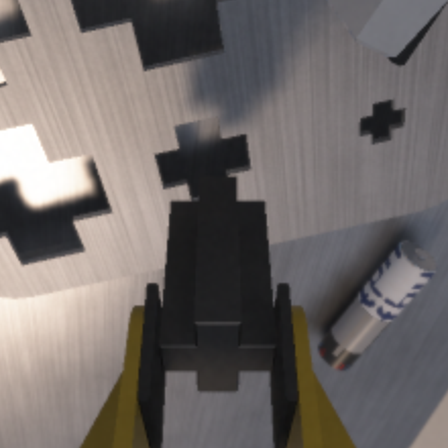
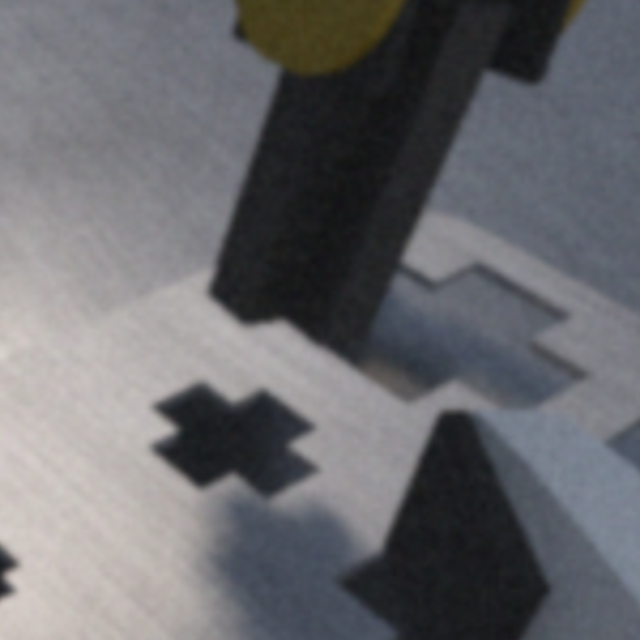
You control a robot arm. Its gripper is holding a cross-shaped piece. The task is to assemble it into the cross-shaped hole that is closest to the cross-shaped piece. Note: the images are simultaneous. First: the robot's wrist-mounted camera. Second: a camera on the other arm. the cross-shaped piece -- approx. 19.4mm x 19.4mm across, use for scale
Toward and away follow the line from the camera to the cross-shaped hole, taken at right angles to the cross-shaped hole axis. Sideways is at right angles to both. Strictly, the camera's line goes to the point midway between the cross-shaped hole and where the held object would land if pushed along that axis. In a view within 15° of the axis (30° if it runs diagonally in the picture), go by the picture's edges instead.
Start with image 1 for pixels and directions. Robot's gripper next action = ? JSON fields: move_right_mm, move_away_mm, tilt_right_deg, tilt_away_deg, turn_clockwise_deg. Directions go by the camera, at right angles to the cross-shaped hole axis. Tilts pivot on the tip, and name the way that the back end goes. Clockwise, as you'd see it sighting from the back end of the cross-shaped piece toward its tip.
{"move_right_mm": -0.2, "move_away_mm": 2.5, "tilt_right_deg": 9, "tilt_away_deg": 0, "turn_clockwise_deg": -9}
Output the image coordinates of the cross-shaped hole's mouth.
(204, 162)
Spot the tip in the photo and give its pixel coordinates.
(217, 213)
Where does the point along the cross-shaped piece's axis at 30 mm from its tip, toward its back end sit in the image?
(217, 322)
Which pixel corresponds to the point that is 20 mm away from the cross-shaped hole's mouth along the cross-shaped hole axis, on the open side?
(216, 213)
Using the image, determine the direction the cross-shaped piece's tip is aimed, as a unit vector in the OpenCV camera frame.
[0.00, -0.75, 0.66]
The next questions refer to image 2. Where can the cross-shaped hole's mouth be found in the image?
(233, 437)
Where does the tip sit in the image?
(287, 303)
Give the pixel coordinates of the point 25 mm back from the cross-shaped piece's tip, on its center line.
(365, 100)
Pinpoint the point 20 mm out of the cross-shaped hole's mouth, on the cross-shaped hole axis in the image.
(266, 315)
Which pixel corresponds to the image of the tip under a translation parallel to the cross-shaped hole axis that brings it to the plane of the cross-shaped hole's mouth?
(246, 448)
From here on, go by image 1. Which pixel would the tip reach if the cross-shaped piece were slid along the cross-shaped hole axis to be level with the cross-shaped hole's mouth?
(202, 153)
